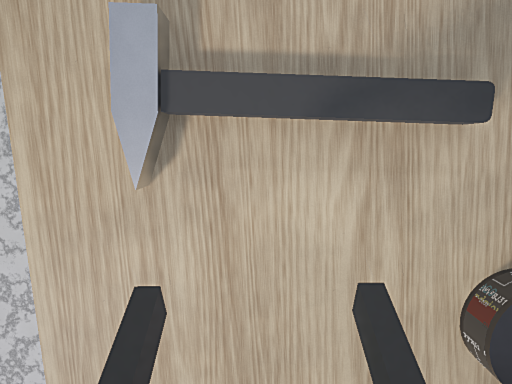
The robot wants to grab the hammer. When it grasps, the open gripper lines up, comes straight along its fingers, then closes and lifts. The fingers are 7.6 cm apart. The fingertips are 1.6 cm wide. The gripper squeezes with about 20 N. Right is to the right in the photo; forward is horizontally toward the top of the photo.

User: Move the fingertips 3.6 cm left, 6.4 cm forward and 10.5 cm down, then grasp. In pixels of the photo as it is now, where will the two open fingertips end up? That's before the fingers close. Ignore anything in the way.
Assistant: [148, 139] and [260, 137]

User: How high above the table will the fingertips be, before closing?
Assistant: 1.8 cm

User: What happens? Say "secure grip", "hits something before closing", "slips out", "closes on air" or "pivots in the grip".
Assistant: hits something before closing

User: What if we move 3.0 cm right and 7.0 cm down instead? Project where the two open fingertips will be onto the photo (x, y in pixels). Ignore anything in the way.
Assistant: [244, 246] and [370, 244]

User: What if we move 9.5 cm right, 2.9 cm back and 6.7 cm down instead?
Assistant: [351, 294] and [477, 292]
